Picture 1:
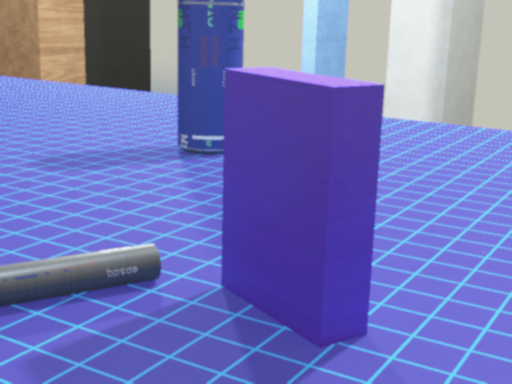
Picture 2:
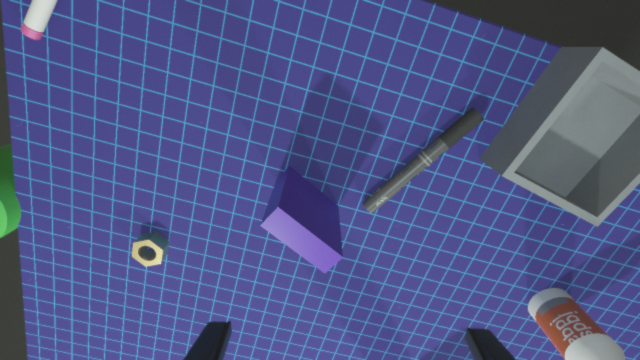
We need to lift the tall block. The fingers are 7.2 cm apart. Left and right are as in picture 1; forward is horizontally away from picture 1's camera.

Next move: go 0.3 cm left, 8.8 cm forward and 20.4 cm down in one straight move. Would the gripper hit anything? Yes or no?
Yes
